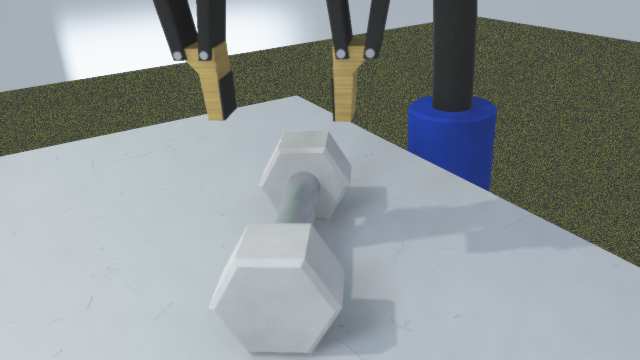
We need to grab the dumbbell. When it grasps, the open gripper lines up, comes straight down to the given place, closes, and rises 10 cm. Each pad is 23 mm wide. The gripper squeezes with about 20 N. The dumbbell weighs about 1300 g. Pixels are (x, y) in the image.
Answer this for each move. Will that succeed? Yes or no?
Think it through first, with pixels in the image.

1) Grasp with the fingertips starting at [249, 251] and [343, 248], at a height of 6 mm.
Way in: clear.
The fingers overlap it by 35 mm from their tips.
Width at the pads: 24 mm
Once gripped, the pads press on it head-on.
Weight: about 1300 g
Center of mass: [295, 221], 1 mm horizontally from the middle of where it's gripped
The pads can hold that.
Answer: Yes
